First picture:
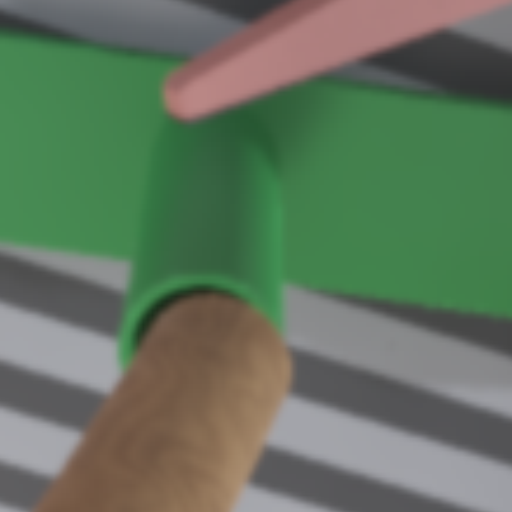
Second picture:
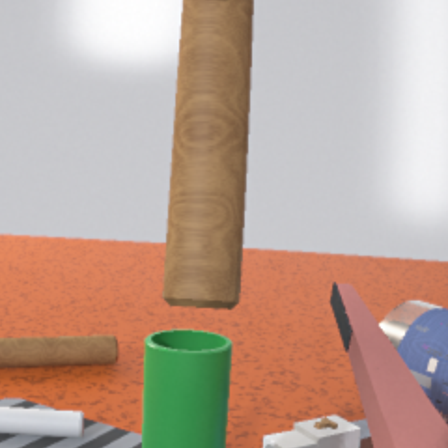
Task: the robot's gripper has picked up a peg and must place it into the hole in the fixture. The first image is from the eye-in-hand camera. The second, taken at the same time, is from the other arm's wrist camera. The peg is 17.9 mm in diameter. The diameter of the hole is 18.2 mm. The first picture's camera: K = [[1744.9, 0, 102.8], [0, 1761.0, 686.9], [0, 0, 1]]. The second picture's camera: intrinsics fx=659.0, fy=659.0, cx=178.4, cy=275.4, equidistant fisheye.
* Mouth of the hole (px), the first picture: (200, 354)
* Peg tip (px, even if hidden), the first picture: (220, 360)
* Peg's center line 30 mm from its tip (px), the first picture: (156, 476)
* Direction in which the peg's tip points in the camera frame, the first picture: [0.28, -0.55, 0.78]
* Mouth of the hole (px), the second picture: (188, 340)
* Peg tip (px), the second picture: (200, 307)
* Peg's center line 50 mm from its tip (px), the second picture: (212, 98)
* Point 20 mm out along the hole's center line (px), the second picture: (192, 256)
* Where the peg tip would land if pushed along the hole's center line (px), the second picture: (198, 343)
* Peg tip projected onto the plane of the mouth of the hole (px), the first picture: (221, 332)
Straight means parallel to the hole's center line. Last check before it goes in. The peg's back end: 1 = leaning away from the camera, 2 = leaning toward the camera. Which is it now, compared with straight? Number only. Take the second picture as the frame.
1
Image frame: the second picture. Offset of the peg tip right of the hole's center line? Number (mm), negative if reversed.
+2.4
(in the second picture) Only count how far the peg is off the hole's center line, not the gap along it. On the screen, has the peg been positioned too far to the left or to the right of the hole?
It has been positioned too far to the right.
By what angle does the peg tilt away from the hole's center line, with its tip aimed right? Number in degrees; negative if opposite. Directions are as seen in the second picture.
-1
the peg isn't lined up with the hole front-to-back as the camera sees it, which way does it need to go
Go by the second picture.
back, away from the camera
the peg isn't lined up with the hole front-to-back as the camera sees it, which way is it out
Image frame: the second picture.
forward, toward the camera
